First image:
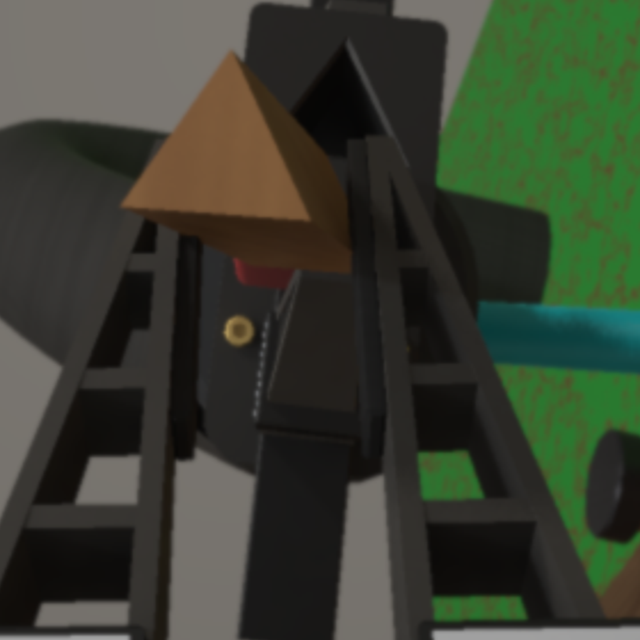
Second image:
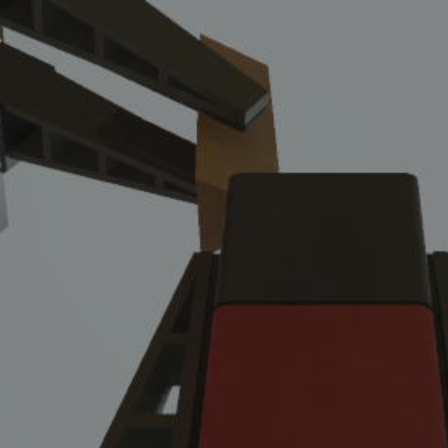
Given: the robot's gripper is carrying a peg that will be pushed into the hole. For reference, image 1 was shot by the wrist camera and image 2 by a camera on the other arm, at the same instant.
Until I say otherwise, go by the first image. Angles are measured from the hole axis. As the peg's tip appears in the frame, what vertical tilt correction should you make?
Tip tilted down
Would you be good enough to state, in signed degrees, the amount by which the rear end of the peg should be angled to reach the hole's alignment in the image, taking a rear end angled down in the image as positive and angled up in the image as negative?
-4°
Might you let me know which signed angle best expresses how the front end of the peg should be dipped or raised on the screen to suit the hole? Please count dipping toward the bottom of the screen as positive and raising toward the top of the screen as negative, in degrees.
+4°
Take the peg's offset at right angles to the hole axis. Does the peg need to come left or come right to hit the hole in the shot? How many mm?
Right, 2.5 mm
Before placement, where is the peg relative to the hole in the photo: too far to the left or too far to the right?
It's too far to the left.
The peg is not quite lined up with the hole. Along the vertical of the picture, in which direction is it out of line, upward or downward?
Downward
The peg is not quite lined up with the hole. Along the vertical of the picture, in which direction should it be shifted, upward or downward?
Upward
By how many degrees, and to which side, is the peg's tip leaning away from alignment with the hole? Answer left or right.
10 degrees, right
